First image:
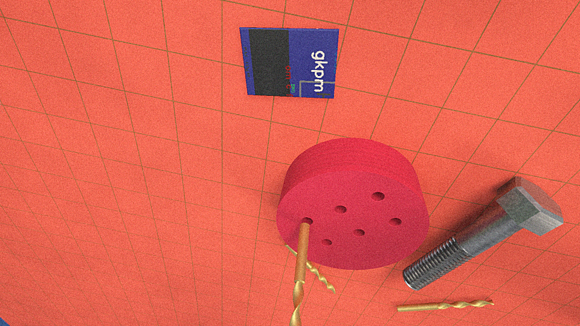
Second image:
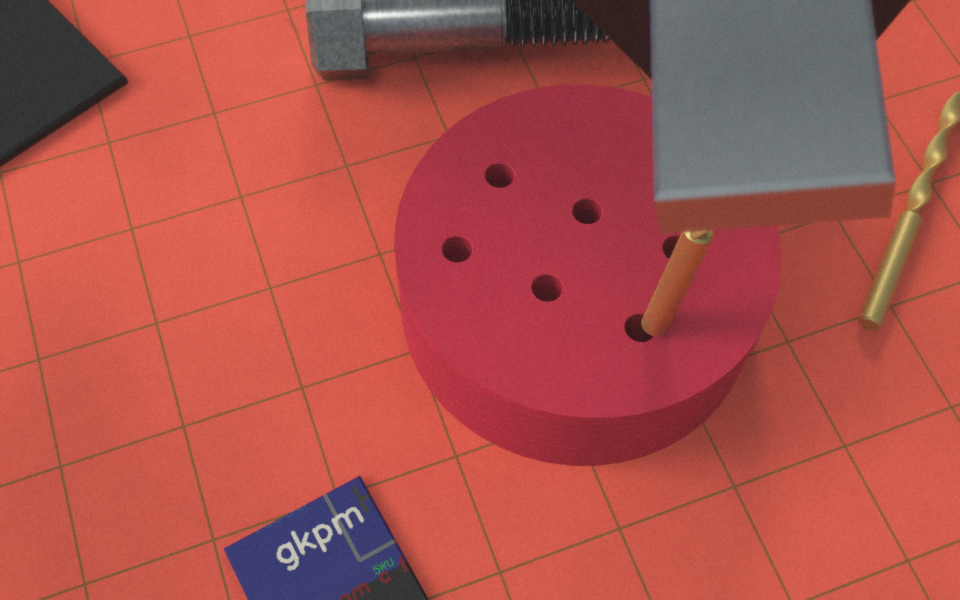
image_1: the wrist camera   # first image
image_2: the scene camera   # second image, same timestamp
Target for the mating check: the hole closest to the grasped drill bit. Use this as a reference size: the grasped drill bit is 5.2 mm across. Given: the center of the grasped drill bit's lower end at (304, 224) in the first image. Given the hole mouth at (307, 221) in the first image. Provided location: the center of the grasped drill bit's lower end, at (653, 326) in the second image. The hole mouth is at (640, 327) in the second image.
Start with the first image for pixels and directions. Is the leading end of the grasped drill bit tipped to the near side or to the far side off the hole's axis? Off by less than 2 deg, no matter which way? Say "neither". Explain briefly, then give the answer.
If it were straight, the grasped drill bit would be seen about 50° from end-on
It's seen about 58° from end-on
Its back end leans 58 - 50 = 8° to the far side, so its leading end points to the near side
So: near side

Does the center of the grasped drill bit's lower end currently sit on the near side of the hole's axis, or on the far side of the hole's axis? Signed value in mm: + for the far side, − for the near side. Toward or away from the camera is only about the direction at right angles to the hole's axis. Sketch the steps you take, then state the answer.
The first image: leading end at (304, 224), hole at (307, 221)
The second image: leading end at (653, 326), hole at (640, 327)
Let g be the gap along the axis, d the offset away from the first image's camera, and s the offset to the right in the first image
s ≈ -1.0 mm
In the first image it looks 1.8 mm out along the axis: 0.76 g + 0.65 d = 1.8
In the second image it looks 2.3 mm across the axis (right is positive): 0.71 d - 0.71 s = 2.3
Solving: g = 0.5 mm, d = 2.2 mm
So: +2.2

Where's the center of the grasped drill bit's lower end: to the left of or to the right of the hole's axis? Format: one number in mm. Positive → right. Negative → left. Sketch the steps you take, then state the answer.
Leading end at (304, 224), hole at (307, 221)
Gap along the axis ≈ 0.4 mm
Pushed straight in, it lands at (304, 223)
Its miss has a component of 1.9 px left
Scale that way ≈ 1.88 px/mm
Offset = 1.9 / 1.88 = 1.0 mm
So: -1.0

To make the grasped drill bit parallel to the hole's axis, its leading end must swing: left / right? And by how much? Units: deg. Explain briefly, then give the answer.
Leading end at (304, 224)
30 mm back along its center line: (299, 280)
If it were straight, that would be at (298, 275)
The difference has a component of 2.2 px right
At about 2.17 px/mm, that's 2.2 / 2.17 = 1.0 mm
Its back end leans asin(1.0 / 30) = 2° that way, so its leading end points left
So: right, 2 deg

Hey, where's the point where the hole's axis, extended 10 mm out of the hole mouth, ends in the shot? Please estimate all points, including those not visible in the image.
(305, 236)

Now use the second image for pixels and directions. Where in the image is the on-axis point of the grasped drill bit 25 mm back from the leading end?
(689, 252)

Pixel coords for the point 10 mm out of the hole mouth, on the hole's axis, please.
(648, 303)

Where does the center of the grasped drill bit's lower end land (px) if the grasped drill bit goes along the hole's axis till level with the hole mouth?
(653, 327)

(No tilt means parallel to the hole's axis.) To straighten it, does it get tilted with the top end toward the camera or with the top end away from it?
Top toward

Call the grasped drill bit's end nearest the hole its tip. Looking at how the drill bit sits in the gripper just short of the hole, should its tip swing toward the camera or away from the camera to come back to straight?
Its tip should swing 7° away from the camera.
